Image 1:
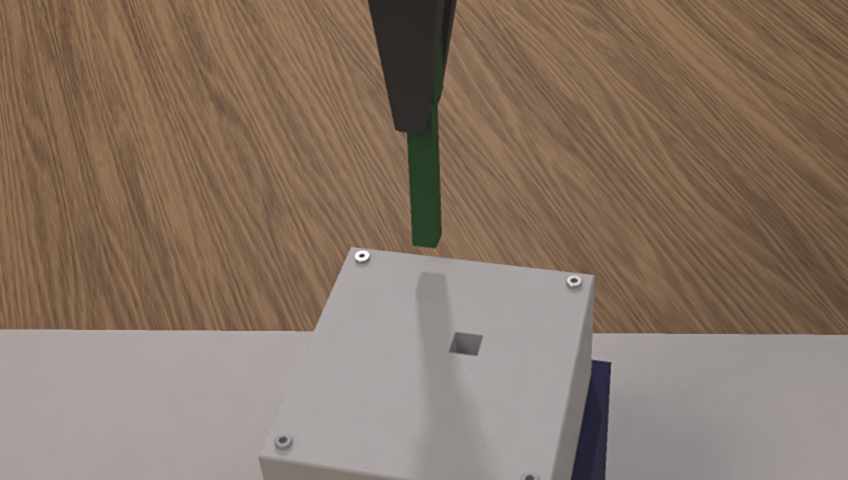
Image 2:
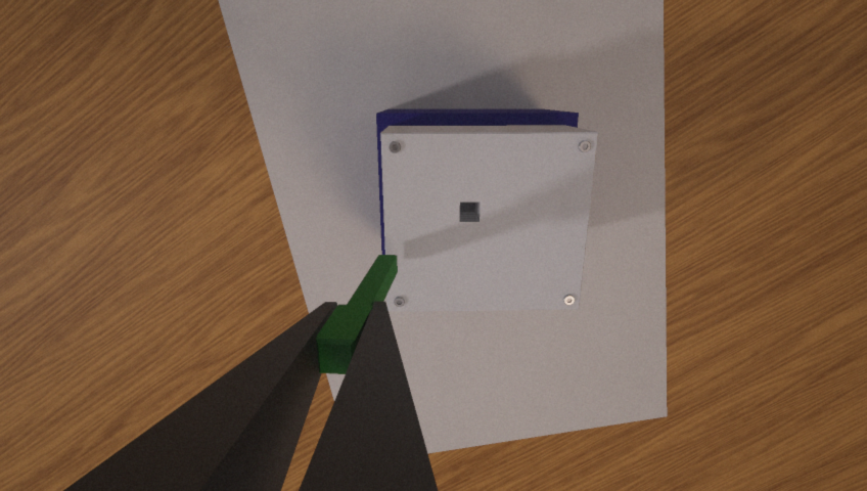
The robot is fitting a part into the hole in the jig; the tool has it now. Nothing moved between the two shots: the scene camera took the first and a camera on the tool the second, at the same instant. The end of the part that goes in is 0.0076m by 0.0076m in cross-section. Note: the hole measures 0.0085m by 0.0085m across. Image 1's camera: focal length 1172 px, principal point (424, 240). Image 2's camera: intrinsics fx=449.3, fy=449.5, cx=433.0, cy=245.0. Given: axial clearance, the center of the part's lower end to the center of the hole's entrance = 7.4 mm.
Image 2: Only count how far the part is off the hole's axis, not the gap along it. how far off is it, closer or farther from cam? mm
farther, 18.3 mm

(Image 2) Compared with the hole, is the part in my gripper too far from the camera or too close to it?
It's too far from the camera.

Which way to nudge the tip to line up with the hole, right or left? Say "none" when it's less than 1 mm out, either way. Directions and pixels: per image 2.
right

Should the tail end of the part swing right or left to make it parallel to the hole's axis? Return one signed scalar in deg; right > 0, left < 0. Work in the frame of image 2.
7

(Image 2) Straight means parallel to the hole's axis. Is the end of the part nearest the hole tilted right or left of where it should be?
right

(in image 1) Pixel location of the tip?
(427, 241)

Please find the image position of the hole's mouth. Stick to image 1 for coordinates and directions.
(466, 343)

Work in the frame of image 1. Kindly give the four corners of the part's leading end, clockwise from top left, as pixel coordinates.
(419, 234), (440, 236), (435, 248), (414, 246)

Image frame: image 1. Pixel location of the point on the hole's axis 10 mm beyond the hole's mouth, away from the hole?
(464, 319)

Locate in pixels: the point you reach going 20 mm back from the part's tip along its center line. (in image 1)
(425, 186)

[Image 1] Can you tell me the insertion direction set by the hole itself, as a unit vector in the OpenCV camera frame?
[0.07, 0.76, 0.65]

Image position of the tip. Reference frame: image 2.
(388, 263)

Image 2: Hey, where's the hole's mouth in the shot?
(469, 212)

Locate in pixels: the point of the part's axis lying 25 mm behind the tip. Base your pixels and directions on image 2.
(375, 287)

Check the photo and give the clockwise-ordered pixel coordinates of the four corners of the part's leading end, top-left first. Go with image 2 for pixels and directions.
(380, 255), (396, 255), (396, 270), (380, 270)

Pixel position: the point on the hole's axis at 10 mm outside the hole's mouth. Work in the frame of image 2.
(472, 218)

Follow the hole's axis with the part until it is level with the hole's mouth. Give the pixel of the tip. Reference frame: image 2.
(389, 257)

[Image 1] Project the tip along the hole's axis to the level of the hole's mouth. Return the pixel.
(428, 259)

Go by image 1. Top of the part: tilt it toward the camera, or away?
Toward

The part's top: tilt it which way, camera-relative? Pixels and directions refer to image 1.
Toward the camera.
